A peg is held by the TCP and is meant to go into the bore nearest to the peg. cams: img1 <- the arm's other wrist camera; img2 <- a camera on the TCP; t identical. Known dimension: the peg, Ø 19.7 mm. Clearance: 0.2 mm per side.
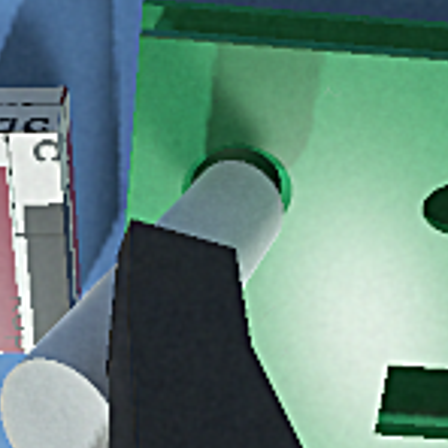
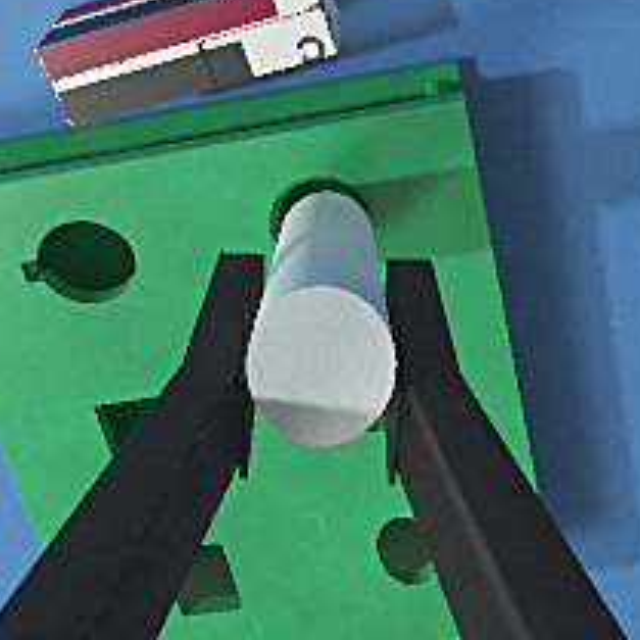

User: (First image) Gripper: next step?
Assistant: Swing the peg's tail end 24 degrees to the right and 12 degrees away from the viewer, pivoting on its tip. Shift the peg 1.0 mm away from the viewer. Then guide it straight in.
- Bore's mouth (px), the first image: (236, 192)
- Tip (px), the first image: (238, 205)
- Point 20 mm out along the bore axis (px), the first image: (244, 254)
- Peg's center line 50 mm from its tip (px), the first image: (126, 344)
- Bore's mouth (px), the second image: (323, 222)
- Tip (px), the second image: (326, 239)
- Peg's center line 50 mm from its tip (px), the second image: (323, 316)
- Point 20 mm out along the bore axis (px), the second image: (320, 289)
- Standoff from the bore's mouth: 5.9 mm
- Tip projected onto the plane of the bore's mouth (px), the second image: (327, 221)
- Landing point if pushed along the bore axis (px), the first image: (236, 188)
